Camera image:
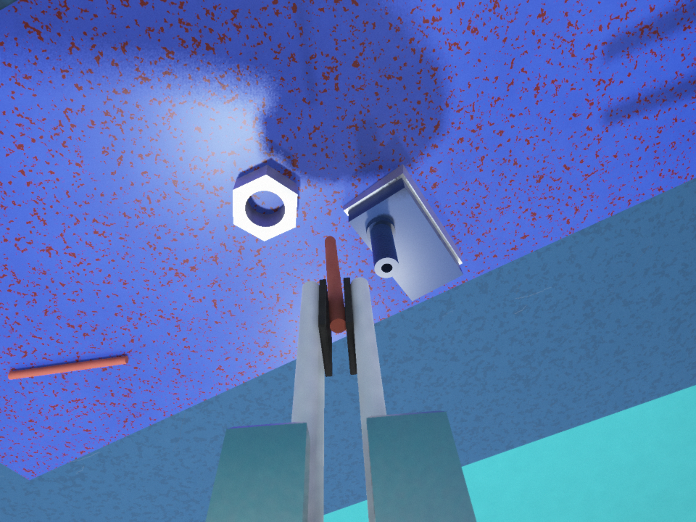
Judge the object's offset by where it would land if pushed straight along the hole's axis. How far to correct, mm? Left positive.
-25 mm
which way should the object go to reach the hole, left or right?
right
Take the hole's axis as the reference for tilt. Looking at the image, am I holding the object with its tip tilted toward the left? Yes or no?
Yes
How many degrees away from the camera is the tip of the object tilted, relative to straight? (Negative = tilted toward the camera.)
11.2°
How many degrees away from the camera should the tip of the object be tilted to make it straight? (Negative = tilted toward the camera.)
-11.2°
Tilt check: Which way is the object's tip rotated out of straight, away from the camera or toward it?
The tip is rotated 11.2° away from the camera.
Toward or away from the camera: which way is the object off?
Toward the camera
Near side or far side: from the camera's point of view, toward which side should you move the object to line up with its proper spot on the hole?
Far side
